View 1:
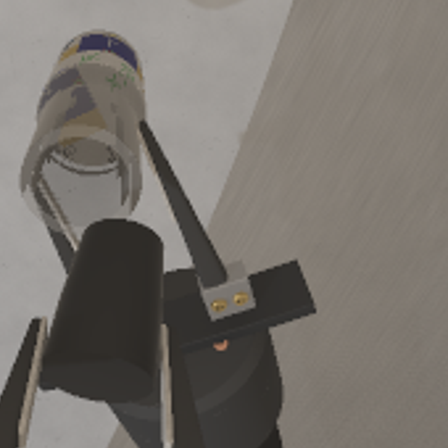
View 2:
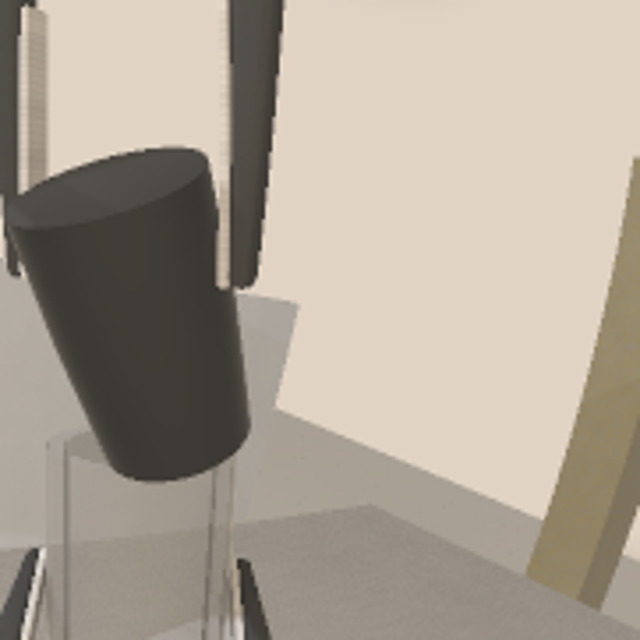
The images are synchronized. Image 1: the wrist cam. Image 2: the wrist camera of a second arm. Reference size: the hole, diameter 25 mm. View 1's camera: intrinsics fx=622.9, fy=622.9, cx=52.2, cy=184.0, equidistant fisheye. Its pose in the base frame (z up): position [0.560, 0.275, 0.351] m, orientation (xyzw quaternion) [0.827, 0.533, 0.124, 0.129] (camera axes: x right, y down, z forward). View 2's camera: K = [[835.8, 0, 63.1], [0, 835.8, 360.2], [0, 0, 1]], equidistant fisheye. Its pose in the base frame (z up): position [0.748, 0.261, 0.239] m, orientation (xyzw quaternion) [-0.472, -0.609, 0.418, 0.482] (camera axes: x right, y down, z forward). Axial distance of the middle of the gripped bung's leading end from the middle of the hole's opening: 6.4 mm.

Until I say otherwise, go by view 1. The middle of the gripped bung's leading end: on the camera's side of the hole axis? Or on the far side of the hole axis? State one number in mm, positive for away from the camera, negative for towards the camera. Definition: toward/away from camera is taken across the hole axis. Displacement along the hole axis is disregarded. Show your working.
View 1: tip at (122, 245), hole at (80, 183)
View 2: tip at (176, 434), hole at (141, 445)
Let g be the gap along the axis, d the offset away from view 1's camera, and s the offset to the right in view 1
s ≈ 12.0 mm
In view 1 it looks 13.7 mm out along the axis: 0.42 g + 0.9 d - 0.08 s = 13.7
In view 2 it looks 1.6 mm out along the axis: 0.96 g - 0.24 d - 0.12 s = 1.6
Solving: g = 6.5 mm, d = 13.3 mm
Final answer: +13.3
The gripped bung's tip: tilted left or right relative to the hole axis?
Right
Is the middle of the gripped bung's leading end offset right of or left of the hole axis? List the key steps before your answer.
Tip at (122, 245), hole at (80, 183)
Gap along the axis ≈ 6.4 mm
Pushed straight in, it lands at (122, 232)
Its miss has a component of 46.5 px right
Scale that way ≈ 3.87 px/mm
Offset = 46.5 / 3.87 = 12.0 mm
Final answer: Right
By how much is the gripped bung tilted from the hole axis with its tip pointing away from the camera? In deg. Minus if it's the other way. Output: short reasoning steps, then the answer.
If it were straight, the gripped bung would be seen about 30° from end-on
It's seen about 54° from end-on
Its back end leans 54 - 30 = 24° away from the camera, so its tip points towards the camera
Final answer: -24
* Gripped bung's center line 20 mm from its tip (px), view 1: (109, 312)
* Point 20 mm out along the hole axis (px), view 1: (74, 220)
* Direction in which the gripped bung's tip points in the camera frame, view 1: [0.22, -0.73, 0.65]
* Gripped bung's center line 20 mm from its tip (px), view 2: (141, 310)
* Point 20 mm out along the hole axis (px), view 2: (143, 323)
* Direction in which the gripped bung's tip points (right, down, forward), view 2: [0.29, 0.85, 0.44]
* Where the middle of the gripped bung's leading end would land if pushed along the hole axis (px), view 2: (175, 478)
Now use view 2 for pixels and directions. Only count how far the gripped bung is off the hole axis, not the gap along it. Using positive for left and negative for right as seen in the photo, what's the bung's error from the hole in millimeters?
-5.4 mm
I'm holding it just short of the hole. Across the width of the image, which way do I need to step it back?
To the left.
